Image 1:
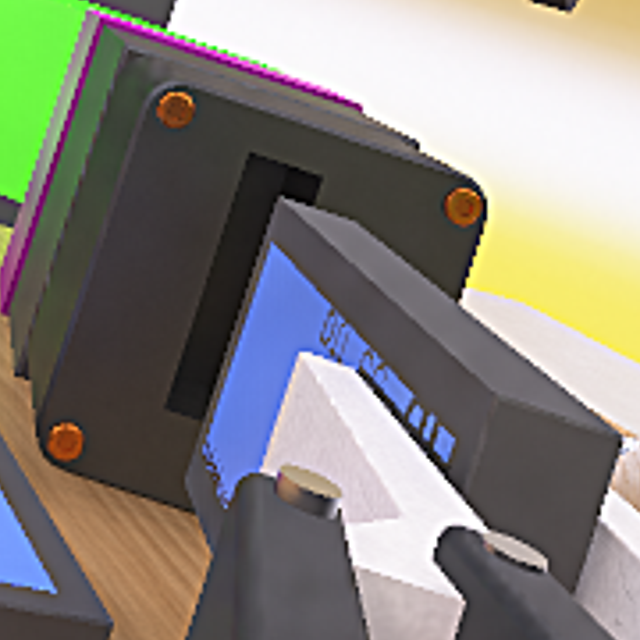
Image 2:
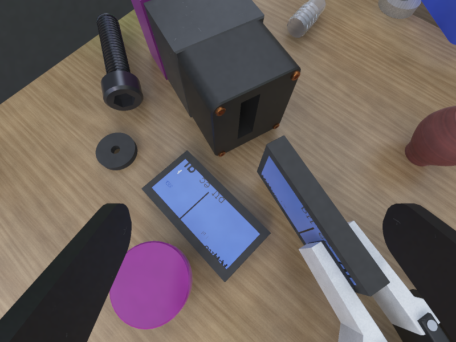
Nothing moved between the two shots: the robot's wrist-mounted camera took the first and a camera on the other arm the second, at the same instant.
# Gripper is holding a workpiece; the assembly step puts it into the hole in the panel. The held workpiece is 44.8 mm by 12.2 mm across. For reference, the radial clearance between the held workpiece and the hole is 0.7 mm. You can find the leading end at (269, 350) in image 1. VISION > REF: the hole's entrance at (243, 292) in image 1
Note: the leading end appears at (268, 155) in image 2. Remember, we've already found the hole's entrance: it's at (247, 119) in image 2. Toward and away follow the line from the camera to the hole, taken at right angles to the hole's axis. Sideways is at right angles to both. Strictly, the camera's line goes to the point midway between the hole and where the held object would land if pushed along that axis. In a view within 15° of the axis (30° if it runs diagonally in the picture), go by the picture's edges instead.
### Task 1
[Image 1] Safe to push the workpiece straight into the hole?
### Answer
No. Shift the workpiece 0.002 m to the right and 0.001 m toward the top of the picture. Then push it straight in.
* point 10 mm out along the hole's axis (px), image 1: (255, 308)
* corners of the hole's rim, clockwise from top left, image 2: (241, 102), (260, 93), (252, 131), (237, 139)
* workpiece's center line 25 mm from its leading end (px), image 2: (290, 187)
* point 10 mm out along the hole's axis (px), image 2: (255, 130)
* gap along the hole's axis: 0.029 m
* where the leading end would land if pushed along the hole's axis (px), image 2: (245, 121)
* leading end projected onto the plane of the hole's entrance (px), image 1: (233, 298)
